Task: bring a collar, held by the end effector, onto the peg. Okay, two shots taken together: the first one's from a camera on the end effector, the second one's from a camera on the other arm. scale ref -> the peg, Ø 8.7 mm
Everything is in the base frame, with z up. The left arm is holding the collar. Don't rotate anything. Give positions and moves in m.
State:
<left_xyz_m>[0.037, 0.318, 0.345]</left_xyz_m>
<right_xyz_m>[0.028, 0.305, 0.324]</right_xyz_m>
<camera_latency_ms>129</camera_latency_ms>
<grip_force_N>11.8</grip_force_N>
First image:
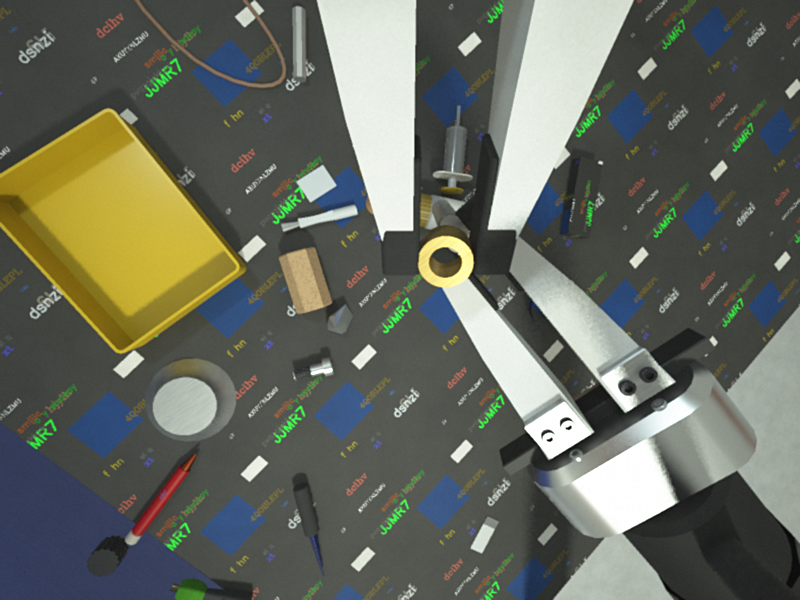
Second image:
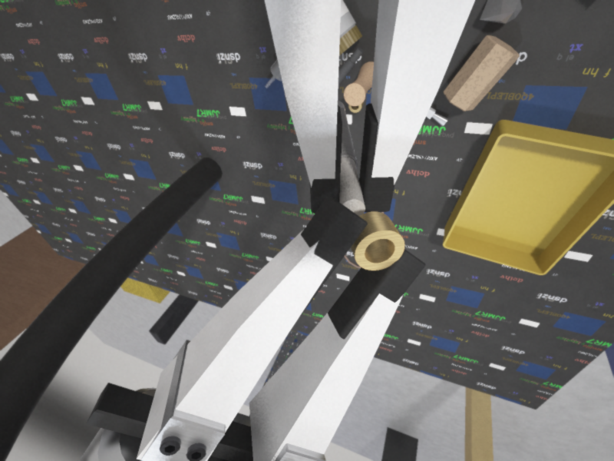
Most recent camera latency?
129 ms
